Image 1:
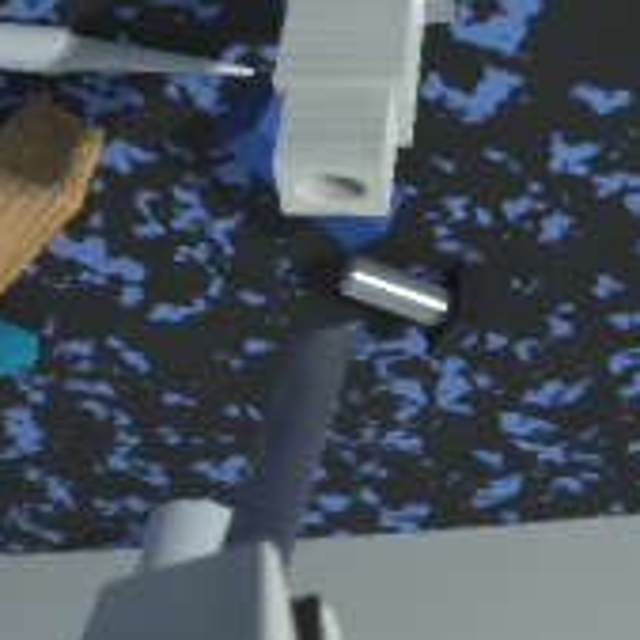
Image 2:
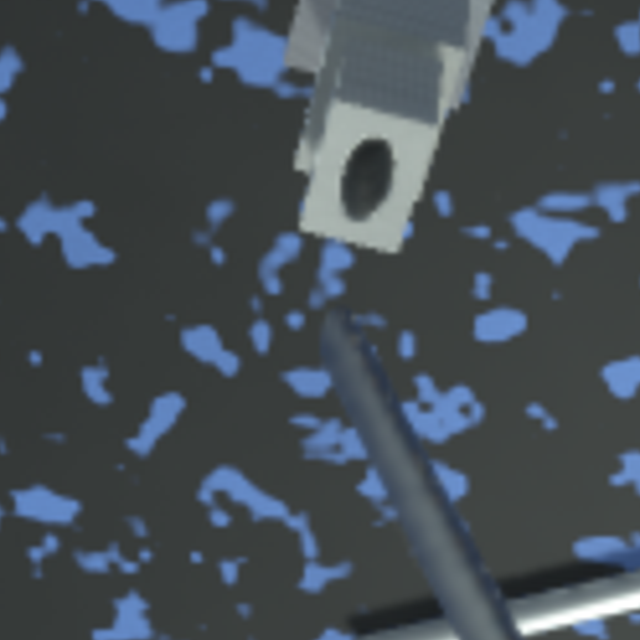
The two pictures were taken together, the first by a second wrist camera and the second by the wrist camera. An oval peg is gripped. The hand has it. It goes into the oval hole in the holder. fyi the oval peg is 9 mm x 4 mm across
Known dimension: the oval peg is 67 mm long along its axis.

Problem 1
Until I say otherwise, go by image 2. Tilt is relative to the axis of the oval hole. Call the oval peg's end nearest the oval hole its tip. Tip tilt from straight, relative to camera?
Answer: 3° toward the camera.
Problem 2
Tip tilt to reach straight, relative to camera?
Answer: 3° away from the camera.
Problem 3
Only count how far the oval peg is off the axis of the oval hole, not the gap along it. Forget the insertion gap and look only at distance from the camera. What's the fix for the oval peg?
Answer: Move it toward the camera.
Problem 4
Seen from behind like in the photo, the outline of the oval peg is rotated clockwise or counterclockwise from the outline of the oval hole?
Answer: counterclockwise
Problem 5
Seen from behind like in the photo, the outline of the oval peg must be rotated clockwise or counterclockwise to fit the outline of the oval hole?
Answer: clockwise
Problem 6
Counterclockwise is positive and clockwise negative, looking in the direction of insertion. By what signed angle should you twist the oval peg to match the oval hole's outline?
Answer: -17°
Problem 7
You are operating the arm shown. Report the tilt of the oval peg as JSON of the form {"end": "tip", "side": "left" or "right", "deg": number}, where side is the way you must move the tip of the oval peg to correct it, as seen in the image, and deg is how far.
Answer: {"end": "tip", "side": "right", "deg": 24}
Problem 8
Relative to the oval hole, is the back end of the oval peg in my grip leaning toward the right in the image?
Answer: Yes
